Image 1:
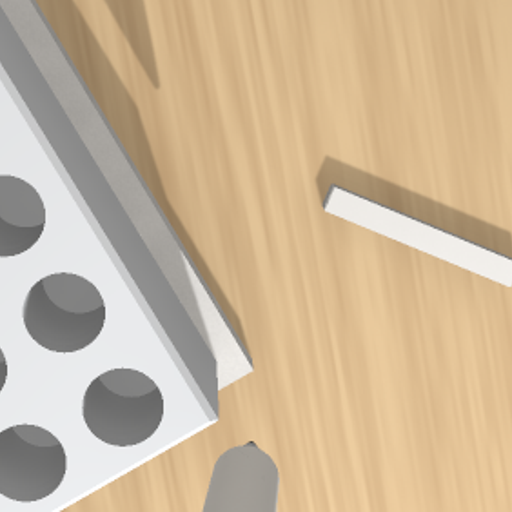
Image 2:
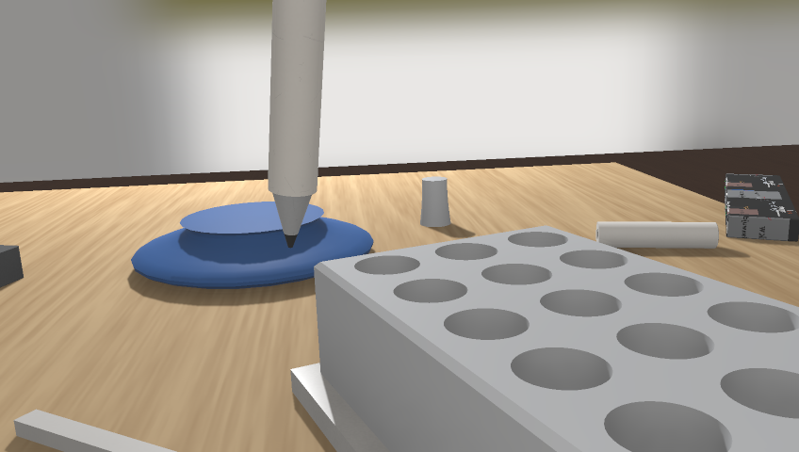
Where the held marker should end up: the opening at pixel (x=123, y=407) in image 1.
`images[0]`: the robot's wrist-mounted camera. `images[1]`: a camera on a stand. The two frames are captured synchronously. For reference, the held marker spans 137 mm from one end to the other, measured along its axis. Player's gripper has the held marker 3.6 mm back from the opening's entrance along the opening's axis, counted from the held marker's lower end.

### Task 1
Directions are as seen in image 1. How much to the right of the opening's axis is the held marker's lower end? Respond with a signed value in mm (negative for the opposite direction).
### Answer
31.1

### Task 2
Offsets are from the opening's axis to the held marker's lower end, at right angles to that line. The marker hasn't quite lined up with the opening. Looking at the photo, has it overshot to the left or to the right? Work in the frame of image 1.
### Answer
It has overshot to the right.

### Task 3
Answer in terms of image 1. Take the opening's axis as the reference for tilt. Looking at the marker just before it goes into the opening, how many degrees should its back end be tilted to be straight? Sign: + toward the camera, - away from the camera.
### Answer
-5°

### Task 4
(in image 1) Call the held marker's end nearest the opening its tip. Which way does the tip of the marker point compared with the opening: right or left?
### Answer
Right

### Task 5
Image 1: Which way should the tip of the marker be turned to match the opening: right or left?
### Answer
Left

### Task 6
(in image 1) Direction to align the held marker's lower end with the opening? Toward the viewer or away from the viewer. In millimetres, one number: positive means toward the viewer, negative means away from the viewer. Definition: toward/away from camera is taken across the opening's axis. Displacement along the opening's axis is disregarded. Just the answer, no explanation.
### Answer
6.6
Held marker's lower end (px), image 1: [251, 444]
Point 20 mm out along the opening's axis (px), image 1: [115, 448]
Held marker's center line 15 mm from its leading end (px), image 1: [246, 471]
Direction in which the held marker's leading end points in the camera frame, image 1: [0.10, -0.01, 0.99]
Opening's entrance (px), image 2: [387, 264]
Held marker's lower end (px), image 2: [290, 247]
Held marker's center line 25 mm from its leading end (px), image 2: [293, 169]
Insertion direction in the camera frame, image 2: [0.03, 0.97, 0.24]
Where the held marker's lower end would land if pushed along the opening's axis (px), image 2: [291, 258]
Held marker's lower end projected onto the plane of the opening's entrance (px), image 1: [251, 436]

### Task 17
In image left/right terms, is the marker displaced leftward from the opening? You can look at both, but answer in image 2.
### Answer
Yes
